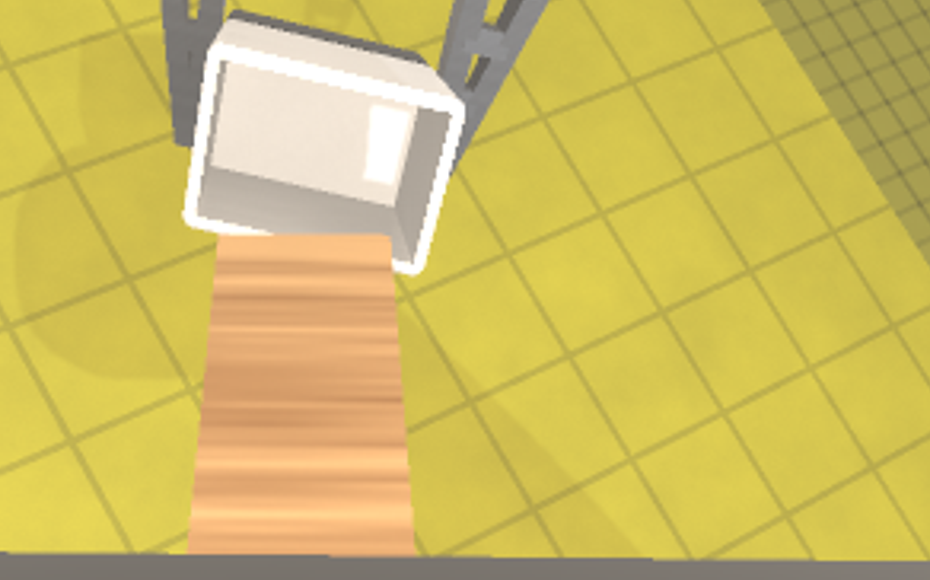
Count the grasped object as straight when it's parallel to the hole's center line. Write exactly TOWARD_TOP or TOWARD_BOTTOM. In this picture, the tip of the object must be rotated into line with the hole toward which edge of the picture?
TOWARD_BOTTOM

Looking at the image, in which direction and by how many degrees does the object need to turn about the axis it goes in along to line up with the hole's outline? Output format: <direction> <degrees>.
clockwise 12

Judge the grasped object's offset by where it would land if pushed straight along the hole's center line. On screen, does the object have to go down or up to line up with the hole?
Up

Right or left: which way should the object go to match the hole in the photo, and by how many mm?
Right, 2.2 mm

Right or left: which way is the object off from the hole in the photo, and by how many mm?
Left, 2.2 mm

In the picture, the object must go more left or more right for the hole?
More right
